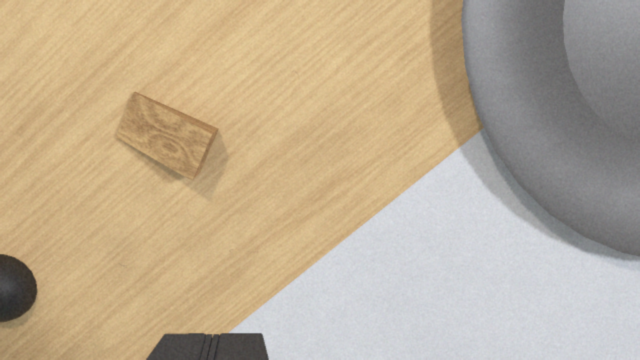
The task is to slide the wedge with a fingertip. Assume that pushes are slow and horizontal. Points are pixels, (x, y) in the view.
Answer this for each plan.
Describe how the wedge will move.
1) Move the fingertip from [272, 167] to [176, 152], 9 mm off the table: It slides, and turns clockwise by about 40° (seen from above).
